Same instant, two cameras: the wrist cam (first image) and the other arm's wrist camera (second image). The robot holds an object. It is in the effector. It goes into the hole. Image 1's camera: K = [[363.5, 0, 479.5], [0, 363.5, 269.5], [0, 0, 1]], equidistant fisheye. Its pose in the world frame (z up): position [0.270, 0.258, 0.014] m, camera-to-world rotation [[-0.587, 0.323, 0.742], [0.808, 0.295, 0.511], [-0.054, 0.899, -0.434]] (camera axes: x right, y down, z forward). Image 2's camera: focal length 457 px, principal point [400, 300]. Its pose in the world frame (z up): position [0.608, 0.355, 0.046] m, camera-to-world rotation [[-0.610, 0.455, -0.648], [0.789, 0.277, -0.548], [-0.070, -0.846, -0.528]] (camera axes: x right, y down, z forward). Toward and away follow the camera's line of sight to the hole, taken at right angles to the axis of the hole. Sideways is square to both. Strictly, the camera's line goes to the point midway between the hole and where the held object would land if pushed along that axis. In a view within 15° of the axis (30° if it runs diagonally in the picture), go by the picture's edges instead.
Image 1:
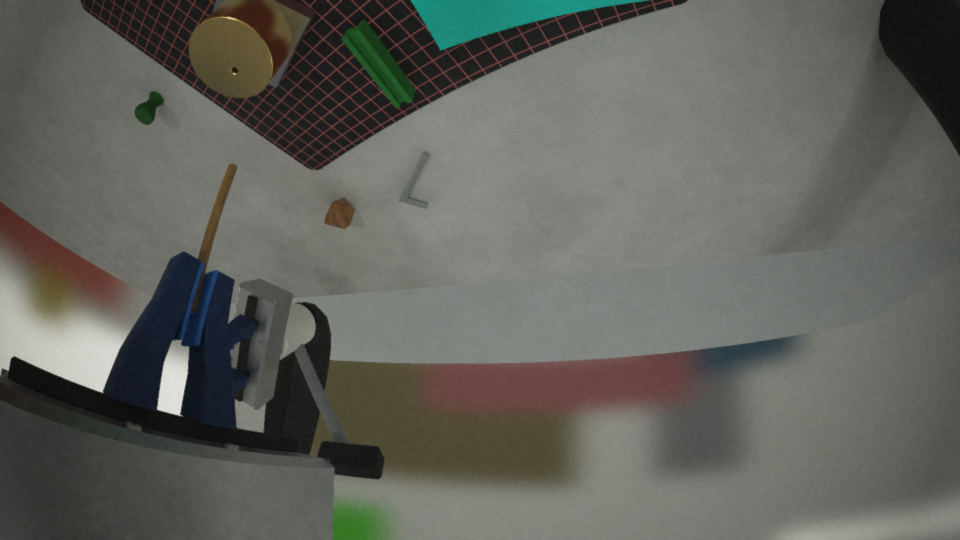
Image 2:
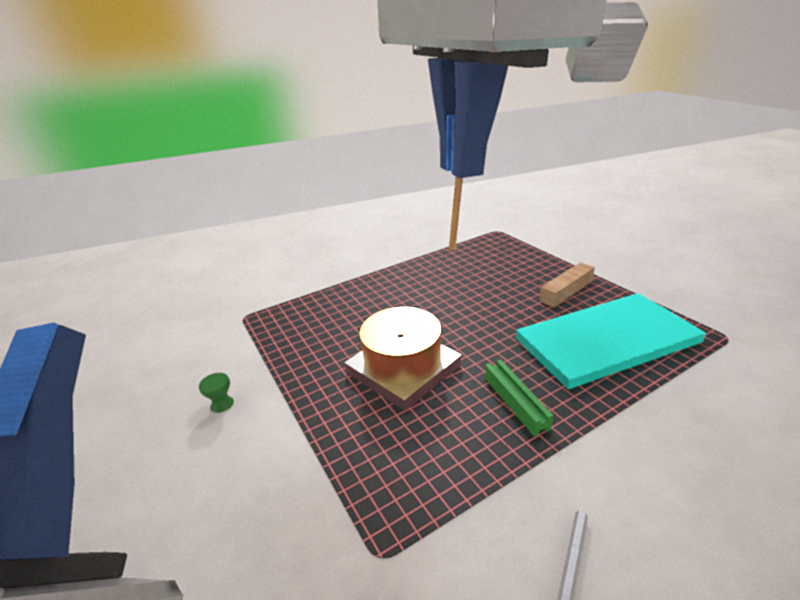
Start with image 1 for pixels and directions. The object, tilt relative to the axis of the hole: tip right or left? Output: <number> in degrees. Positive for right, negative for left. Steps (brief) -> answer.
Tip at [233, 165]
50 mm back along its center line: [198, 278]
If it were straight, that would be at [186, 276]
The difference has a component of 11.2 px right
At about 2.59 px/mm, that's 11.2 / 2.59 = 4.3 mm
Its back end leans asin(4.3 / 50) = 5° that way, so its tip points left
Answer: -5
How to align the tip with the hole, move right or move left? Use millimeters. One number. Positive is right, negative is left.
-26.3
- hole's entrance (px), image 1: [234, 70]
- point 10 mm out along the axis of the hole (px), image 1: [225, 81]
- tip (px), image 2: [452, 249]
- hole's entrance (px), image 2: [400, 335]
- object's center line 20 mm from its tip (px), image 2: [455, 217]
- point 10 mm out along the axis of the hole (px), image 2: [399, 323]
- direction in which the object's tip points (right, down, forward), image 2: [-0.02, 0.82, 0.56]
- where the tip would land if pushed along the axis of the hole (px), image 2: [453, 340]
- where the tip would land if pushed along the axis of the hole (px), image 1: [290, 71]
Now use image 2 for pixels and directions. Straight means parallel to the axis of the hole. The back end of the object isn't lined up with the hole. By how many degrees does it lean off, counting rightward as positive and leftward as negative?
+5°
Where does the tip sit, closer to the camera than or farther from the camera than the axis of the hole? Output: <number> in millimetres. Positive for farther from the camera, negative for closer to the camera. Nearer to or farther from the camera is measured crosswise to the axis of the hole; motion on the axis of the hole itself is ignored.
-8.1
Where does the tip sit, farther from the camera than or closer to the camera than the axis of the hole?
closer
